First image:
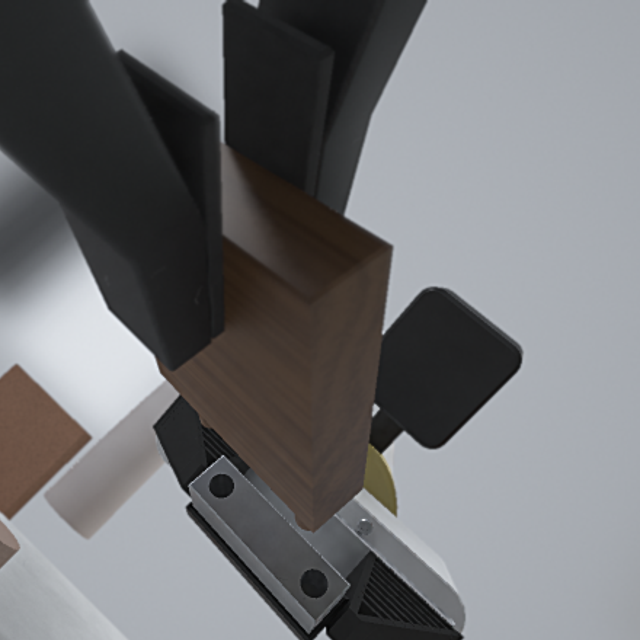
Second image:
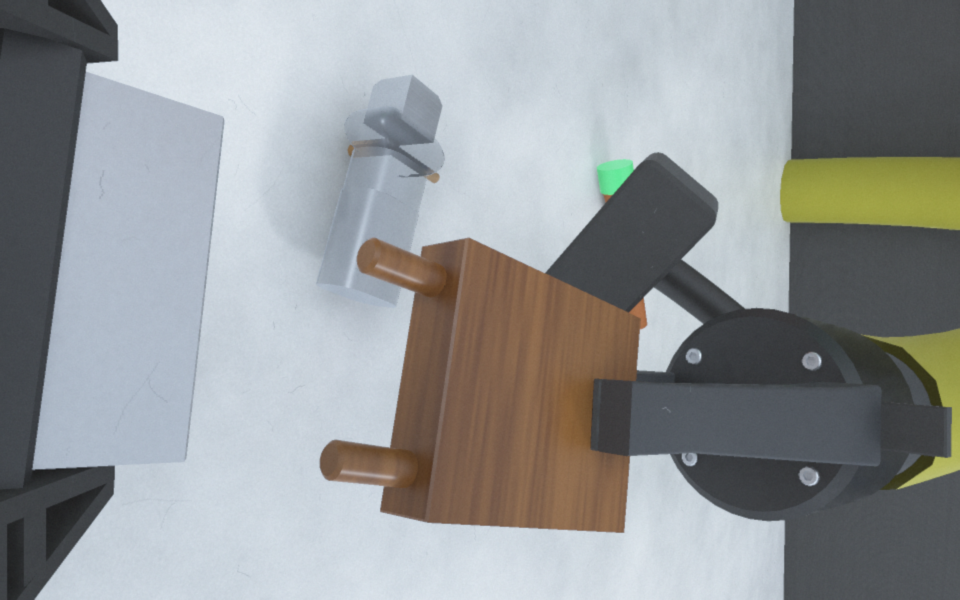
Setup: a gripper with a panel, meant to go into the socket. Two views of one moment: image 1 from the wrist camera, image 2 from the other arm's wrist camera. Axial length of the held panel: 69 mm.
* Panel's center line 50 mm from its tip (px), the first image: (230, 293)
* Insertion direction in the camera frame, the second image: [-0.69, -0.12, -0.71]
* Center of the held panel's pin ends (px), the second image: (347, 353)
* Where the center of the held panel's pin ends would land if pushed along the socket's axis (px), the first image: (256, 501)
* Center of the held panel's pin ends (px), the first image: (258, 465)

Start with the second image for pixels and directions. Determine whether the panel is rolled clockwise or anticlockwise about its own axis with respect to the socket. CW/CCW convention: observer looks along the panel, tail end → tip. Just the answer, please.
Clockwise

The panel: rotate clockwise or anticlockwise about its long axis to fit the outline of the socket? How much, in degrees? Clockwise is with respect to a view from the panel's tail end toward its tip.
Anticlockwise, 3.3°
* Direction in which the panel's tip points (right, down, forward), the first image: [0.11, 0.64, 0.76]

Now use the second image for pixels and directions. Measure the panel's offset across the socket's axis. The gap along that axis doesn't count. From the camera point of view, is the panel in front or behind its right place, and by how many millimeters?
In front, 3.8 mm

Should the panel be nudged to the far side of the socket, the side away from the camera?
Yes

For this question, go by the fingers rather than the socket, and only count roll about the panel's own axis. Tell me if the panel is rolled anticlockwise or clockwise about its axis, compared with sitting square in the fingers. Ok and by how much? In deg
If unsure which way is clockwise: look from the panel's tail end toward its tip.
Clockwise, 3.4°
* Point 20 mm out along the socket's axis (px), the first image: (268, 504)
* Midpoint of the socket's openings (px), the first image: (265, 532)

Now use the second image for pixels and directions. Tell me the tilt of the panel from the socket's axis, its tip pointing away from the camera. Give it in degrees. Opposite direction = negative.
0.8
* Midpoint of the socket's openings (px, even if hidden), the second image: (187, 286)

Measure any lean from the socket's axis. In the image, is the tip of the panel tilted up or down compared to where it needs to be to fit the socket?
up
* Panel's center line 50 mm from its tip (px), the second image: (556, 406)
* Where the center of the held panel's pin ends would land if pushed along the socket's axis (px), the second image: (193, 340)
